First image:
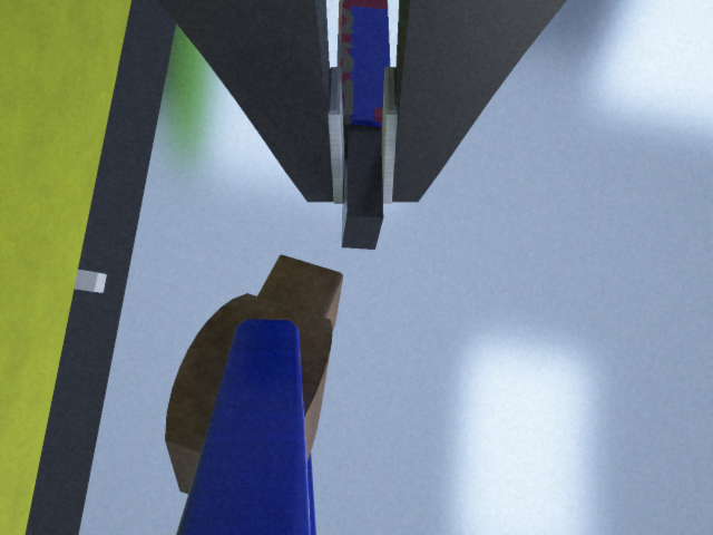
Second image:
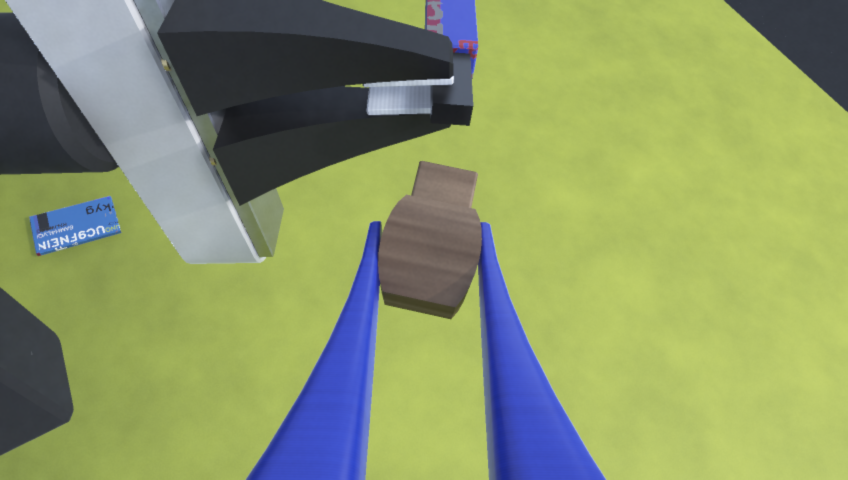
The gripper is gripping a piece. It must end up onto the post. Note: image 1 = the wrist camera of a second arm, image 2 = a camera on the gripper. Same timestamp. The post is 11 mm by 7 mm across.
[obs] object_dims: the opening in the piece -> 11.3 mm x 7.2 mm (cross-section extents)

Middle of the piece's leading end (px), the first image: [309, 291]
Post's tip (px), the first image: [361, 233]
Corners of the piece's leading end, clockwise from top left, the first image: [279, 252], [344, 272], [335, 326], [277, 308]
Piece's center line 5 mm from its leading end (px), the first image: [299, 311]
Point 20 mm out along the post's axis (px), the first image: [361, 325]
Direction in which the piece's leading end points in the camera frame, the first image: [0.28, -0.69, 0.67]
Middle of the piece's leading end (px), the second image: [447, 175]
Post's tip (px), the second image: [451, 114]
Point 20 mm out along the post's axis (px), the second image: [452, 167]
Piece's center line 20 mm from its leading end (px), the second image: [432, 243]
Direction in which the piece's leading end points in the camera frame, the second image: [0.21, -0.92, 0.34]
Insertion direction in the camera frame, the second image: [0.02, -0.80, 0.60]
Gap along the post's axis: 13.7 mm
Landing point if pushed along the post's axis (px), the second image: [446, 141]
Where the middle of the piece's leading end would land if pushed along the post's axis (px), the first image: [312, 229]
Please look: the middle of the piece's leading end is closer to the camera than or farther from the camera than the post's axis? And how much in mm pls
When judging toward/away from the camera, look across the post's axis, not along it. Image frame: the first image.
0.8 mm closer
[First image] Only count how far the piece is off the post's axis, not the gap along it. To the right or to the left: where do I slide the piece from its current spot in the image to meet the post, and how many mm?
To the right, 9.6 mm
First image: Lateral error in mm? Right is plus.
-9.6 mm
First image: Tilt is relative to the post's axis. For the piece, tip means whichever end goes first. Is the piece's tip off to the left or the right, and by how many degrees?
The right, 17°
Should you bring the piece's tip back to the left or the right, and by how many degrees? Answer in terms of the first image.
The left, 17°
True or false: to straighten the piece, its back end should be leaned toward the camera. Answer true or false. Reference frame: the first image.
false
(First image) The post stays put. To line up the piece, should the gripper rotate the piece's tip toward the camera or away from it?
Rotate the tip 12° toward the camera.
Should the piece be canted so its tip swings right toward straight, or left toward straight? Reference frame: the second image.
Left
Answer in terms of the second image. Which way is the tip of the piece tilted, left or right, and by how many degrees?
Right, 12 degrees
